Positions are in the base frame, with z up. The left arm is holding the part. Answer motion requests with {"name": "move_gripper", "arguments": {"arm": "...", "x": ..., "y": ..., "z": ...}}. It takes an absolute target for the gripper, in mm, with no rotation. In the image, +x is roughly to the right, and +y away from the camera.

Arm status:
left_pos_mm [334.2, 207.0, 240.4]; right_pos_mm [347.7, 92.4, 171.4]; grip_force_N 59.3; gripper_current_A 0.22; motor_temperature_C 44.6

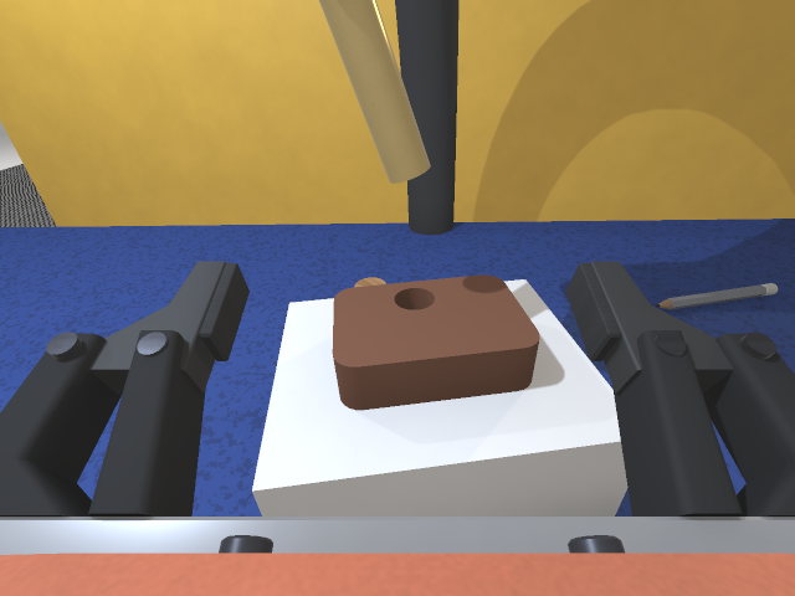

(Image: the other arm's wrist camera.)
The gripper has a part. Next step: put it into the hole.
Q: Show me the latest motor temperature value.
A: 44.6 C
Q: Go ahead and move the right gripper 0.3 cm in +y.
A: {"name": "move_gripper", "arguments": {"arm": "right", "x": 347.7, "y": 95.4, "z": 171.4}}
